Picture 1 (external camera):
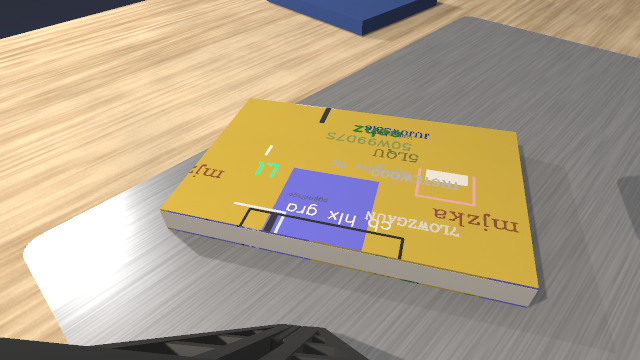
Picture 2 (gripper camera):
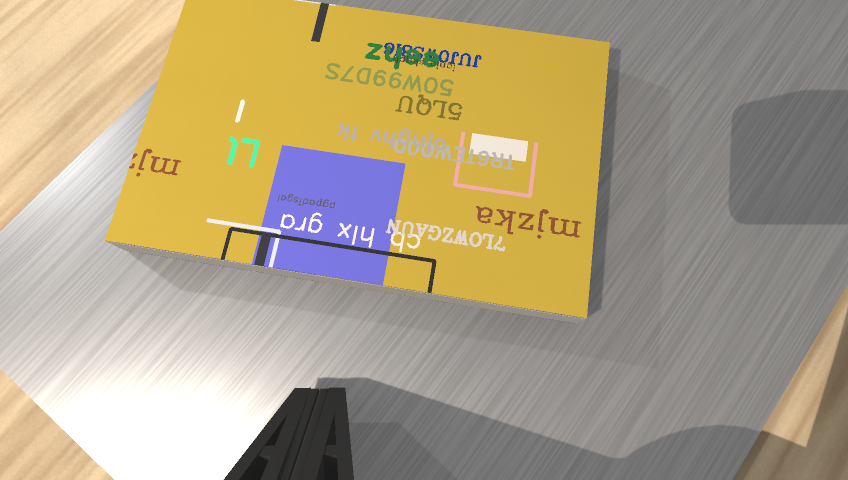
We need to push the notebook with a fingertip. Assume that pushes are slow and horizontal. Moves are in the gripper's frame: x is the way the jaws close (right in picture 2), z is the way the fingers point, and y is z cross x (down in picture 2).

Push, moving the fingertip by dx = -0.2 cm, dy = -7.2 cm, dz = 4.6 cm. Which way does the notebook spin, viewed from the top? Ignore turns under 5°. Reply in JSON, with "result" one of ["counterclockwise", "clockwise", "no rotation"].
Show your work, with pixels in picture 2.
The push goes from (321, 409) to (327, 129).
In picture 2, it goes mostly up.
The center of mass is at (372, 144).
The push's line passes left of the center of mass.
Pushing up, left of the center of mass, turns it clockwise.
Answer: {"result": "clockwise"}

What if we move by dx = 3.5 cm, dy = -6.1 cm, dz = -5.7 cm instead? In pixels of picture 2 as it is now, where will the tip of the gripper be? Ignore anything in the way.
(468, 270)

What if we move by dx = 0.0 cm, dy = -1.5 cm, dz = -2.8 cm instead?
(294, 422)
